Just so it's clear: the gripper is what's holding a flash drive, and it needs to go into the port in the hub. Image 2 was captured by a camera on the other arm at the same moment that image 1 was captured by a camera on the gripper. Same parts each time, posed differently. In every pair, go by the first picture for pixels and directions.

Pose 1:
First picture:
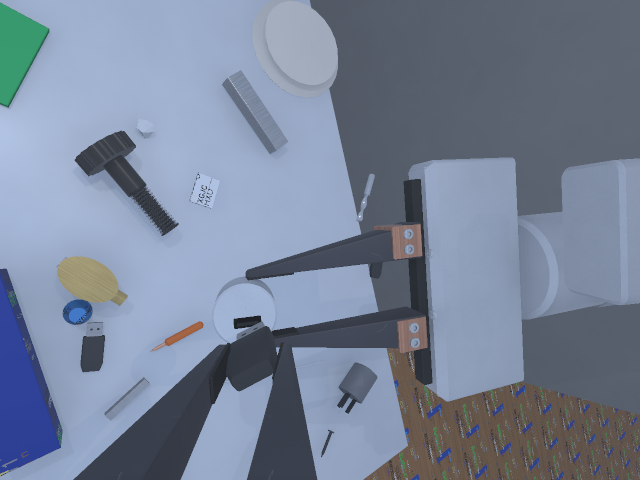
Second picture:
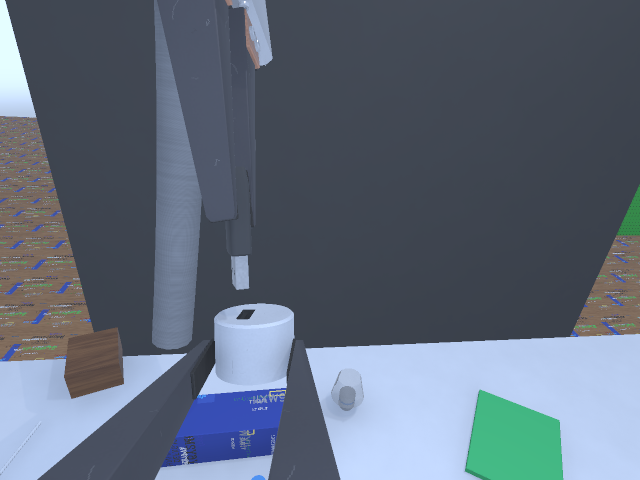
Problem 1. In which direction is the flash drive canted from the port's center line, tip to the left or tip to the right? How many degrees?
0°
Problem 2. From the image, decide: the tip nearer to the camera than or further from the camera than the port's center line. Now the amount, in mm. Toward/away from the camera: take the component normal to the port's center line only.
1.3 mm further

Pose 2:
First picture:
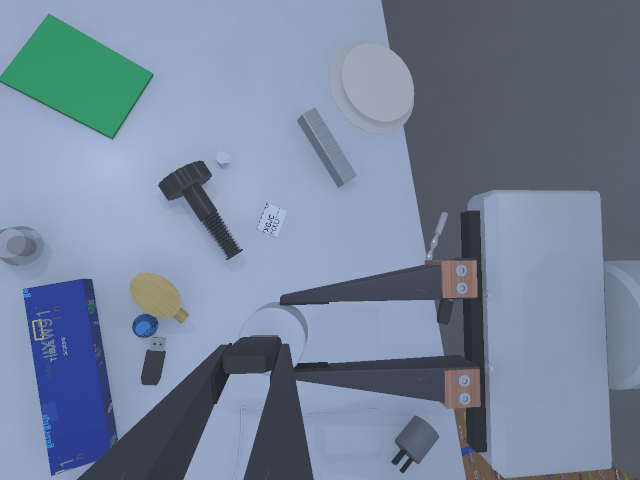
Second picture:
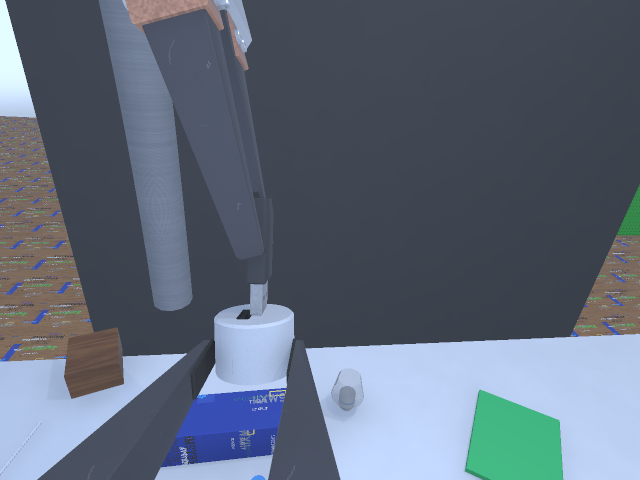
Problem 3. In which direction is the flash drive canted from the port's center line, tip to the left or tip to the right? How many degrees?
1° left
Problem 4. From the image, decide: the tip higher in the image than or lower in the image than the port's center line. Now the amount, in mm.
4.0 mm higher

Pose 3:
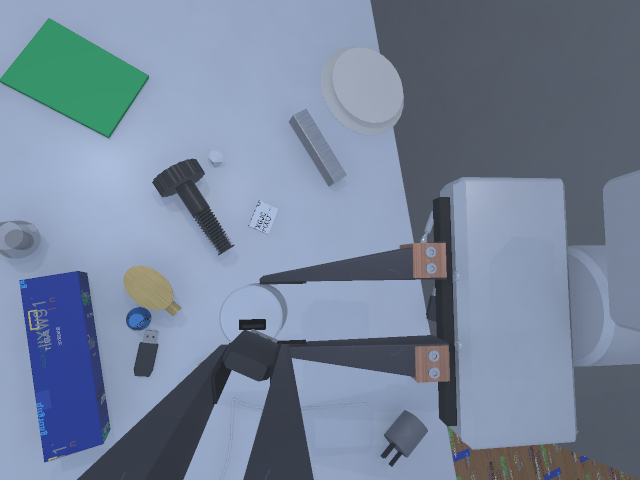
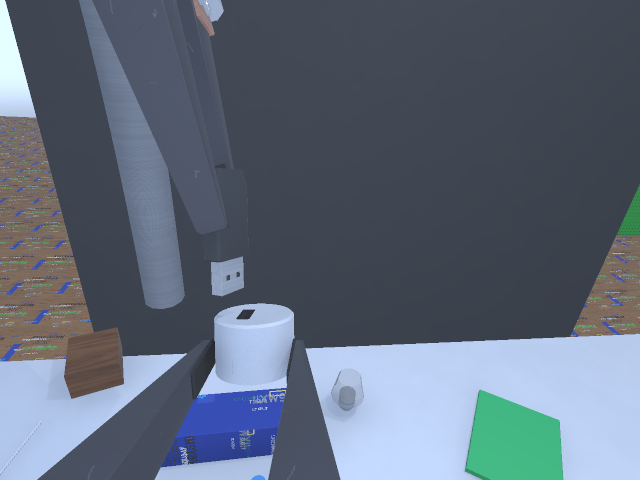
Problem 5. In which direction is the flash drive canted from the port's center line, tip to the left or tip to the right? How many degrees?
2° left
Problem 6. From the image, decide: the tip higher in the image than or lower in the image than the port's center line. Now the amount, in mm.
4.4 mm lower

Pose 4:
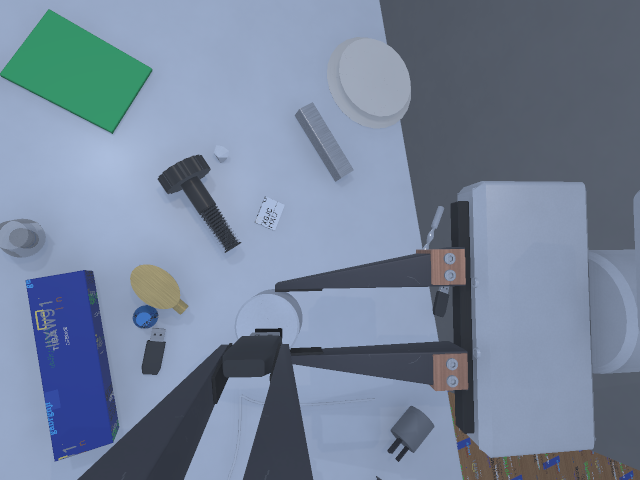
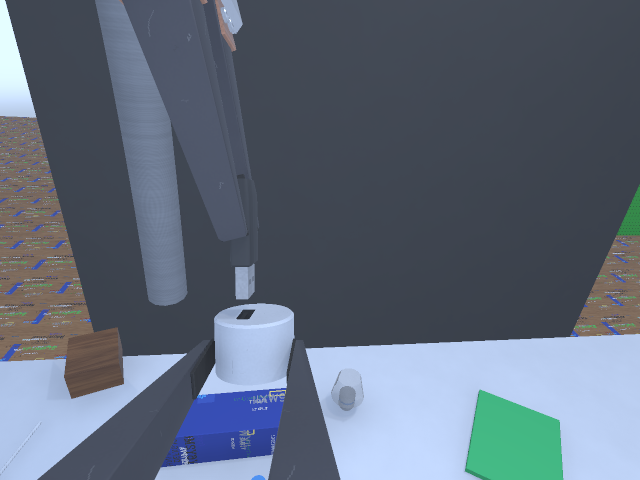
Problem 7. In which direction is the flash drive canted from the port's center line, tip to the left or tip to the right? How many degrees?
0°
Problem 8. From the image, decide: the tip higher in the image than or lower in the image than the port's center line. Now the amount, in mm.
0.0 mm
